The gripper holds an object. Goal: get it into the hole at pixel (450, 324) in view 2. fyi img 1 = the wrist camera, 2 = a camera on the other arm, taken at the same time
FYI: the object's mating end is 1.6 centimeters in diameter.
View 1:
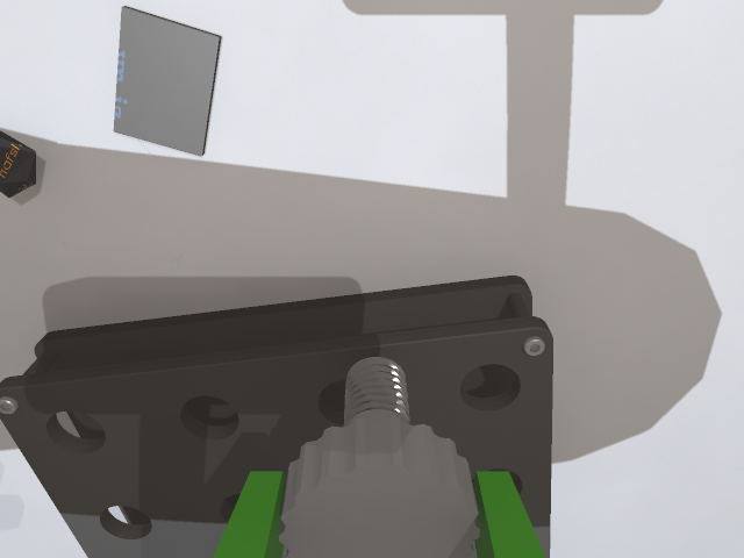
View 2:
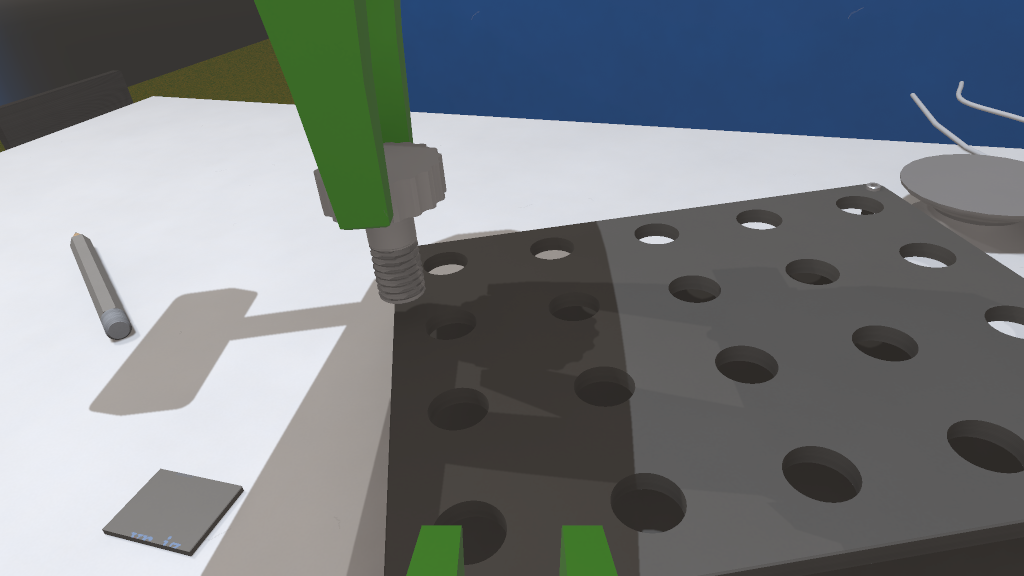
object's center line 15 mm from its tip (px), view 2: (395, 253)
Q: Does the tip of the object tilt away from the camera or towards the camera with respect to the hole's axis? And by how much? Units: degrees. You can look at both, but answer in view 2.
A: 1° towards
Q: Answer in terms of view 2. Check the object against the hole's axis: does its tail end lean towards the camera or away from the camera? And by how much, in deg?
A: 1° away
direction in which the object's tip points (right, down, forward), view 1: [-0.03, -0.49, 0.87]
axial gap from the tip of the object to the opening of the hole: 8 mm
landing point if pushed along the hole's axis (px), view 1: (375, 359)
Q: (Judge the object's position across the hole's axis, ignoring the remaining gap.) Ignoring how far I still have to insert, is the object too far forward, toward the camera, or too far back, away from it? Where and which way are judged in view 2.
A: It's too far back.
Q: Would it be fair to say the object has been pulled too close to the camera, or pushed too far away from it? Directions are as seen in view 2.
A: pushed
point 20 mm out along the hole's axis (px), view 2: (442, 272)
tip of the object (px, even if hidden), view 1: (375, 379)
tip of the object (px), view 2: (402, 292)
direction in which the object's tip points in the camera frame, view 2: [0.08, 0.86, 0.51]
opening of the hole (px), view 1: (347, 403)
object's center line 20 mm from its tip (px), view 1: (377, 435)
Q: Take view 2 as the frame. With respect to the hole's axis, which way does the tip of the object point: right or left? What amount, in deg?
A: 1° left
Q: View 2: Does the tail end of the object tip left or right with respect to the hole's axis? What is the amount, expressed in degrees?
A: 1° right
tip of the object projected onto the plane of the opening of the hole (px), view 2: (407, 313)
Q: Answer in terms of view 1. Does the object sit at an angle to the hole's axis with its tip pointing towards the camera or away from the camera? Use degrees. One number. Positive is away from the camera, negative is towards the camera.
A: 0
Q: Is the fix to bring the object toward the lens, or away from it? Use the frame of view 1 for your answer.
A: Away from the lens, 16 mm.
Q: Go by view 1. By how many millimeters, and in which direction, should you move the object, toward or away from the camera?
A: 16 mm away from the camera
